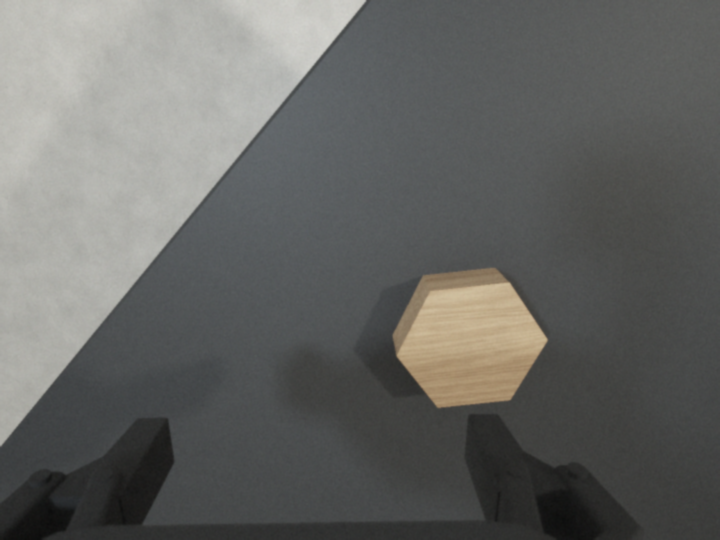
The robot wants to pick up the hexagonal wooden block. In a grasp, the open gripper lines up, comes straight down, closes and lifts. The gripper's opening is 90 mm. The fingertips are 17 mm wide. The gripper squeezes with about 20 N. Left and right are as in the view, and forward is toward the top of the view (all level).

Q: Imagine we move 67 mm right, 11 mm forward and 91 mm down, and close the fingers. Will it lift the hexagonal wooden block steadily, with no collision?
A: No.
